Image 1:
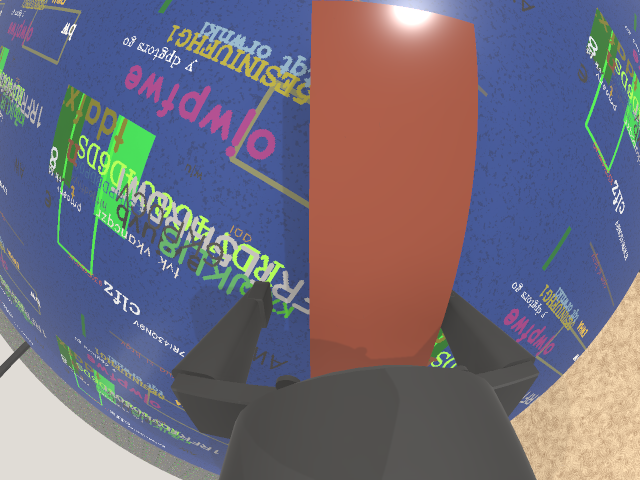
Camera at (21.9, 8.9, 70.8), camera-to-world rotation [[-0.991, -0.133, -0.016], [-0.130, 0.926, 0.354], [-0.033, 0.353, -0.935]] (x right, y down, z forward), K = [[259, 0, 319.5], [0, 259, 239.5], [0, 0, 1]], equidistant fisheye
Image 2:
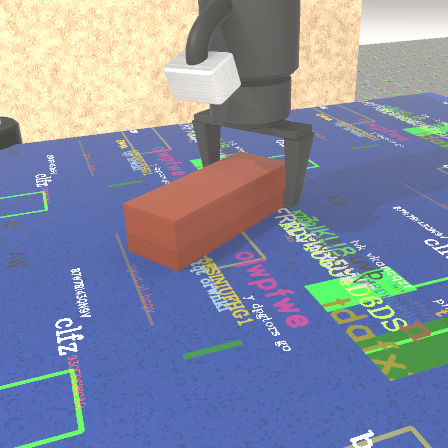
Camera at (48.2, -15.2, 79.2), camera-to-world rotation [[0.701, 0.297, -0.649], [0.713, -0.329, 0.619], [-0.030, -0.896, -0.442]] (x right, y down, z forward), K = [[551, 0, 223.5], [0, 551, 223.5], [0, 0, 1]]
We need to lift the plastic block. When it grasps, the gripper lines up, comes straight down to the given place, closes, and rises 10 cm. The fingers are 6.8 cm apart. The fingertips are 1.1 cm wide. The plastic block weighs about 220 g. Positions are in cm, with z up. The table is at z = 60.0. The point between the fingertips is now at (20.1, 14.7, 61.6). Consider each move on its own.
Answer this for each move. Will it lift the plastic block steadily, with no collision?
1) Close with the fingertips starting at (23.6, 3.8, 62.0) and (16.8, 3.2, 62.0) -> No.
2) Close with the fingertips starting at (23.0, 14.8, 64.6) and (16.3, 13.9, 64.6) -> No.
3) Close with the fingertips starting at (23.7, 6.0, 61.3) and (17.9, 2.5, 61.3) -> No.
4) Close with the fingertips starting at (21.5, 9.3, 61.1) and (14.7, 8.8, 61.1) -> No.
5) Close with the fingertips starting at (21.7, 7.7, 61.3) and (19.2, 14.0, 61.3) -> No.
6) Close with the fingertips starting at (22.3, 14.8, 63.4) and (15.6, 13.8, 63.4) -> Yes.
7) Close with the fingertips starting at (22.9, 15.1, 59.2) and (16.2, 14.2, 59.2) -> No.
